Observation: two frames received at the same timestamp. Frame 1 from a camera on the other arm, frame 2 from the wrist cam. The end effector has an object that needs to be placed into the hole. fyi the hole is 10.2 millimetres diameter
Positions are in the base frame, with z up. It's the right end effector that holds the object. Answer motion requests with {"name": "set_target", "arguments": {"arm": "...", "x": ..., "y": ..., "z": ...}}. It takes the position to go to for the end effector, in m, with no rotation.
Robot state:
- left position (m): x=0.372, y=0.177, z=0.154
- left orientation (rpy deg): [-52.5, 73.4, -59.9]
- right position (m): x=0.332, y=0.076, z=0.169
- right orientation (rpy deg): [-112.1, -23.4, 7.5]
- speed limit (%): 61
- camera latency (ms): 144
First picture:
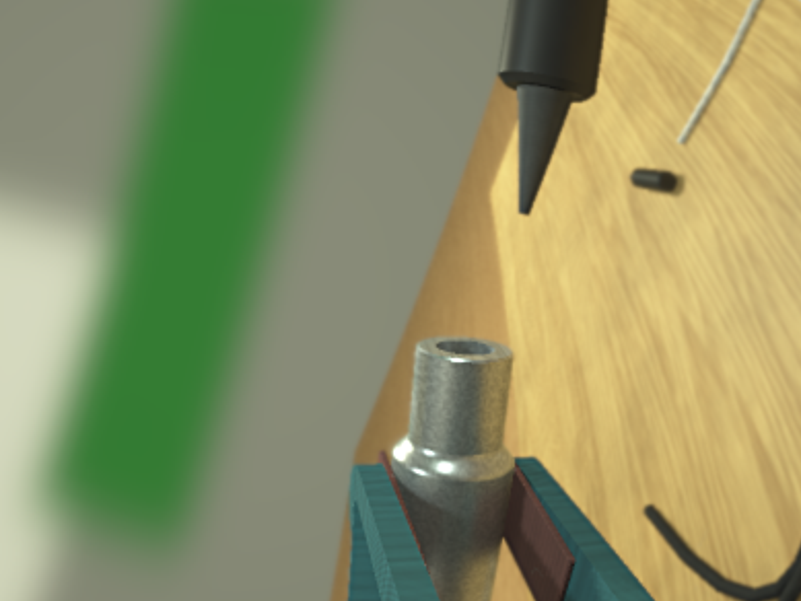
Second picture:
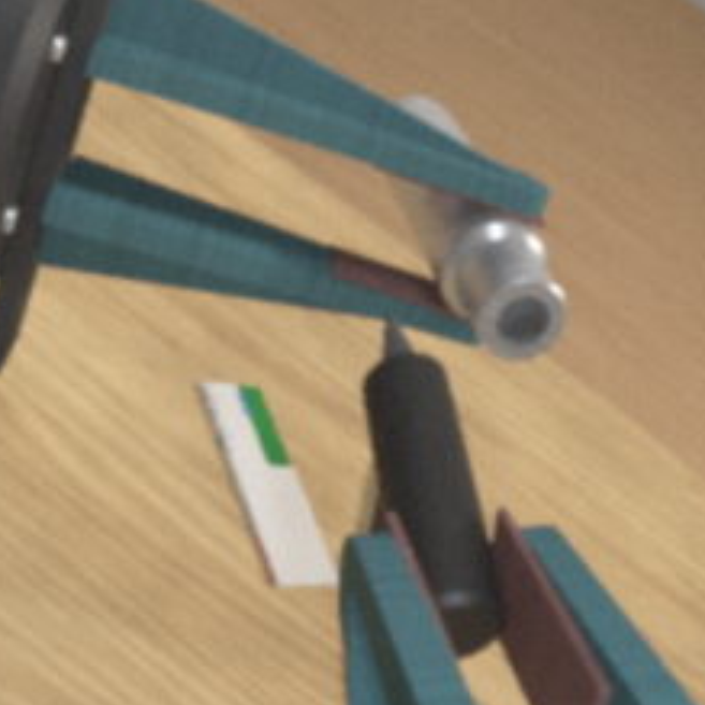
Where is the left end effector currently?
x=0.372, y=0.177, z=0.154
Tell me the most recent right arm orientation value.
[-112.1, -23.4, 7.5]
